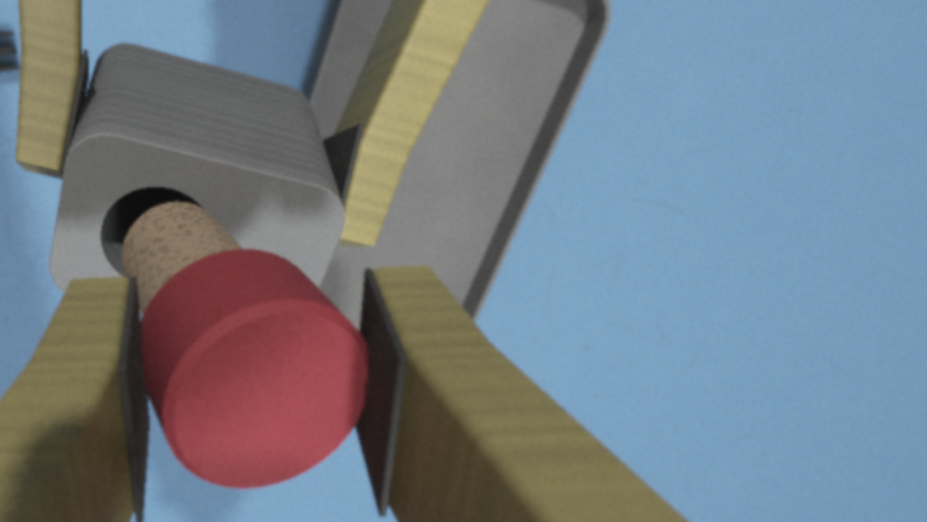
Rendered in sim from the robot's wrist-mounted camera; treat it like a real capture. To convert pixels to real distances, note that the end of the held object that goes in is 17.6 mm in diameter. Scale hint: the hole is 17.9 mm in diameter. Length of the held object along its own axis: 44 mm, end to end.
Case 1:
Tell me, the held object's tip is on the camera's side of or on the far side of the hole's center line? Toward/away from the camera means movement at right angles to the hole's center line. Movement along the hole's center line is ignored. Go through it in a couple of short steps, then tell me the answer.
Tip at [174, 253], hole at [157, 239]
Gap along the axis ≈ 2.9 mm
Pushed straight in, it lands at [174, 244]
Its miss has a component of 3.8 px away from the camera
Scale that way ≈ 5.64 px/mm
Offset = 3.8 / 5.64 = 0.7 mm
=> Far side
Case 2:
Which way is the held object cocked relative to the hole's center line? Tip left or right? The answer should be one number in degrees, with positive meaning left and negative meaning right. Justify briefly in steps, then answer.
Tip at [174, 253]
30 mm back along its center line: [234, 344]
If it were straight, that would be at [169, 373]
The difference has a component of 62.1 px right
At about 8.0 px/mm, that's 62.1 / 8.0 = 7.8 mm
Its rear end leans asin(7.8 / 30) = 15° that way, so its tip points left
=> 15
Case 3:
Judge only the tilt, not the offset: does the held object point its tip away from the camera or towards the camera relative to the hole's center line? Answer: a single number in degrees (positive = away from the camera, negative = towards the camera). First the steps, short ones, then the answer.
Tip at [174, 253]
30 mm back along its center line: [234, 344]
If it were straight, that would be at [169, 373]
The difference has a component of 25.8 px towards the camera
At about 6.39 px/mm, that's 25.8 / 6.39 = 4.0 mm
Its rear end leans asin(4.0 / 30) = 8° that way, so its tip points away from the camera
=> 8
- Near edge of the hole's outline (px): [160, 186]
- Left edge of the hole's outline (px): [100, 235]
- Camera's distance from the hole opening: 12.7 cm
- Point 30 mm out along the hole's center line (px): [149, 354]
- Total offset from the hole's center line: 2.8 mm
